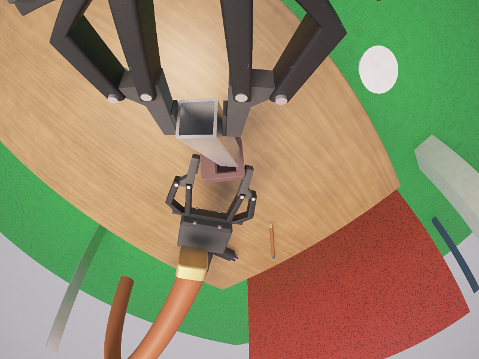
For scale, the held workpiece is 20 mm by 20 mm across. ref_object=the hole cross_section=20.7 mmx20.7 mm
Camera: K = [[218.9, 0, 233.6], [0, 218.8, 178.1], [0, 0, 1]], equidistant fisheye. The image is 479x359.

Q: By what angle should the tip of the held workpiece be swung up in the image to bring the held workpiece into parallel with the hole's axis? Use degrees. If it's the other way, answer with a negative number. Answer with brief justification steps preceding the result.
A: Tip at (229, 156)
50 mm back along its center line: (222, 148)
If it were straight, that would be at (227, 141)
The difference has a component of 6.7 px down in the image
At about 1.15 px/mm, that's 6.7 / 1.15 = 5.8 mm
Its back end leans asin(5.8 / 50) = 7° that way, so its tip points up in the image
So: -7

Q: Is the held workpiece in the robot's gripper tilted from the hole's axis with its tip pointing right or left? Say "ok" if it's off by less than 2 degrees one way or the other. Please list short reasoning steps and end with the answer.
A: Tip at (229, 156)
50 mm back along its center line: (222, 148)
If it were straight, that would be at (227, 141)
The difference has a component of 5.0 px left
At about 1.22 px/mm, that's 5.0 / 1.22 = 4.1 mm
Its back end leans asin(4.1 / 50) = 5° that way, so its tip points right
So: Right

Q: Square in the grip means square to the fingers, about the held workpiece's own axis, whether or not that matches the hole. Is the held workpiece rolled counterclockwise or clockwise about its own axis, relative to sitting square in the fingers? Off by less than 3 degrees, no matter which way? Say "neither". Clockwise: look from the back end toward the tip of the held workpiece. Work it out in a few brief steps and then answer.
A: Across its tip, its midline runs from (220, 156) to (239, 157)
Square in the fingers, that would run from (220, 156) to (239, 157)
So it's rolled about 0°
So: neither

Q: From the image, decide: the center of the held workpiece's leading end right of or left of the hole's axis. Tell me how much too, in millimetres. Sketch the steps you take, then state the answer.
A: Tip at (229, 156), hole at (225, 161)
Gap along the axis ≈ 11.5 mm
Pushed straight in, it lands at (230, 159)
Its miss has a component of 4.6 px right
Scale that way ≈ 0.91 px/mm
Offset = 4.6 / 0.91 = 5.1 mm
So: 5.1 mm right

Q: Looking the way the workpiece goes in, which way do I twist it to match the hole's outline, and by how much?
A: Counterclockwise, 7°

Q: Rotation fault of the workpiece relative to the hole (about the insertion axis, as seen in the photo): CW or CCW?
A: CW

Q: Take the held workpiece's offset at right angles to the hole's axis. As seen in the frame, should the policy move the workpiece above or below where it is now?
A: Below
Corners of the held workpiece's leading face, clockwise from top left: (220, 147), (239, 147), (239, 166), (220, 166)
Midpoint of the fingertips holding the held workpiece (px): (202, 128)
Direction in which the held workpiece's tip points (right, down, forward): [0.10, 0.05, 0.99]
